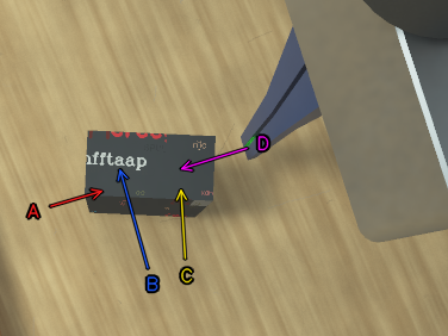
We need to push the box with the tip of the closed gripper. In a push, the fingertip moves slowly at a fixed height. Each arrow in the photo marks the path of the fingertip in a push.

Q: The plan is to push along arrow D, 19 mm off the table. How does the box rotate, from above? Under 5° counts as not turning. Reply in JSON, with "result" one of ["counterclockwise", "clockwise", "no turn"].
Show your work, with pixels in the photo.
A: The push goes from [247, 148] to [181, 168].
In the photo, it goes mostly left.
The center of mass is at [146, 178].
The push's line passes through the center of mass.
Pushing left, through the center of mass, slides it with almost no turn.
Answer: {"result": "no turn"}
